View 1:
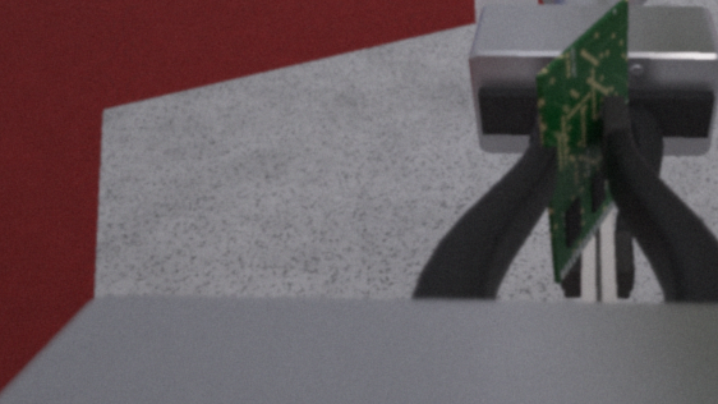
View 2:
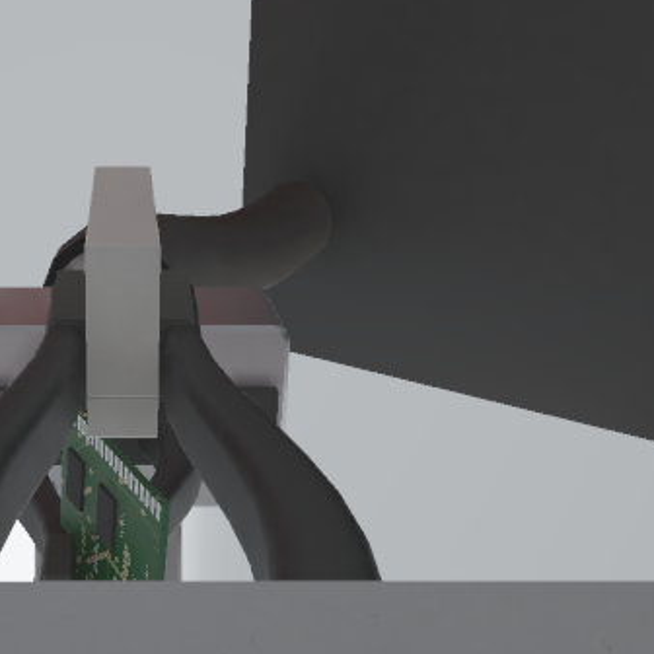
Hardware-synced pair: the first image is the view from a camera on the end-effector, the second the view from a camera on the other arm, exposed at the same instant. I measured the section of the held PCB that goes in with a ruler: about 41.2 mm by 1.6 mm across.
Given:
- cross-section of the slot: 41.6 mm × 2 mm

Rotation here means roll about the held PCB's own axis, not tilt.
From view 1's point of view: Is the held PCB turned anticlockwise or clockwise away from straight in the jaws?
clockwise
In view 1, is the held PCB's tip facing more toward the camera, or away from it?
away
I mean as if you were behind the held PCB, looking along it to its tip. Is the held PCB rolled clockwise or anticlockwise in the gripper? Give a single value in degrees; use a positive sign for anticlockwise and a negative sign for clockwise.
-28.7
